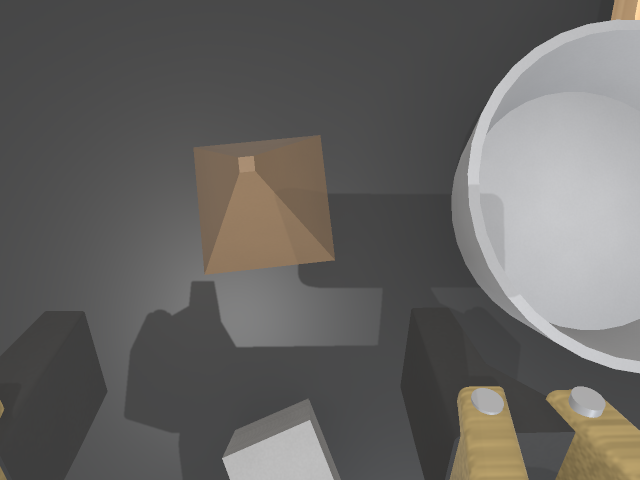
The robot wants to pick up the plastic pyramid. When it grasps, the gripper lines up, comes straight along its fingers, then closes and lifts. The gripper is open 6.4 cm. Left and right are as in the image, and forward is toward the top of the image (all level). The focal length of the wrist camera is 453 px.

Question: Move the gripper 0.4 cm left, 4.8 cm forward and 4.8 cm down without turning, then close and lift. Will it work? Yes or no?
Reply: Yes

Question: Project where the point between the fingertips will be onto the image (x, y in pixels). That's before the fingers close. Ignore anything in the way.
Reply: [259, 182]

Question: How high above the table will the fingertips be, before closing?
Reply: 2.5 cm

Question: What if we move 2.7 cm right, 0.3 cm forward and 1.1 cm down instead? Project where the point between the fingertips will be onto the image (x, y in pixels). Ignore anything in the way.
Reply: [373, 330]

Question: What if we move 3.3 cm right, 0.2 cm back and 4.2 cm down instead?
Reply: [376, 338]
